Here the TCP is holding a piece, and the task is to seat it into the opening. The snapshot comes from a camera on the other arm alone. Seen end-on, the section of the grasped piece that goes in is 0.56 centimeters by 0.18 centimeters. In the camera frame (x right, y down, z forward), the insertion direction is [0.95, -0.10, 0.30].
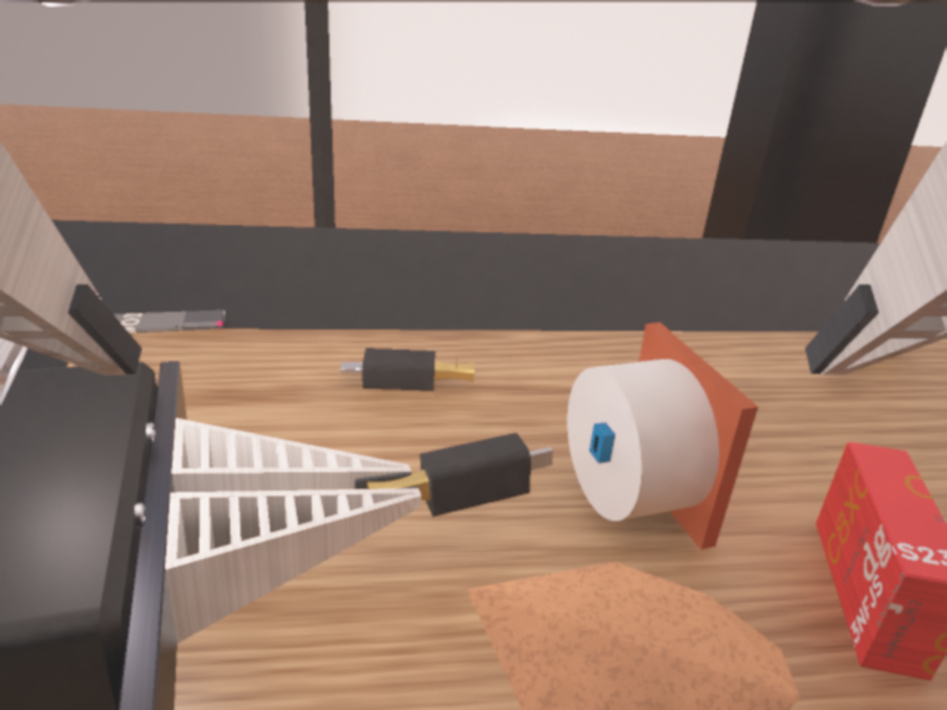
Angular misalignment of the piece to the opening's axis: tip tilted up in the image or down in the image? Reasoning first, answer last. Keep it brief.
Tip at (551, 456)
30 mm back along its center line: (454, 478)
If it were straight, that would be at (453, 471)
The difference has a component of 7.5 px down in the image
At about 3.59 px/mm, that's 7.5 / 3.59 = 2.1 mm
Its tail end leans asin(2.1 / 30) = 4° that way, so its tip points up in the image
Final answer: up
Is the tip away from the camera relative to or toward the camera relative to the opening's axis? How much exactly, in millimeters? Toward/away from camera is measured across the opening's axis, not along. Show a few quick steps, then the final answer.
Tip at (551, 456), opening at (595, 443)
Gap along the axis ≈ 16.0 mm
Pushed straight in, it lands at (600, 448)
Its miss has a component of 3.7 px toward the camera
Scale that way ≈ 1.48 px/mm
Offset = 3.7 / 1.48 = 2.5 mm
Final answer: toward, 2.5 mm
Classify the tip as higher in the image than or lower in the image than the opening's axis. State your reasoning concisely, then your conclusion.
Tip at (551, 456), opening at (595, 443)
Gap along the axis ≈ 16.0 mm
Pushed straight in, it lands at (600, 448)
Its miss has a component of 5.4 px down in the image
Scale that way ≈ 3.35 px/mm
Offset = 5.4 / 3.35 = 1.6 mm
Final answer: lower
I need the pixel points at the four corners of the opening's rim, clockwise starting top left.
(595, 433), (599, 437), (596, 454), (592, 449)
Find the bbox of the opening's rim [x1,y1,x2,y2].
[592, 433, 599, 454]
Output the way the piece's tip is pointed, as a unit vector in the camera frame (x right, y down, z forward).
[0.95, -0.17, 0.27]
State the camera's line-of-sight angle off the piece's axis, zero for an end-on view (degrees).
70 degrees
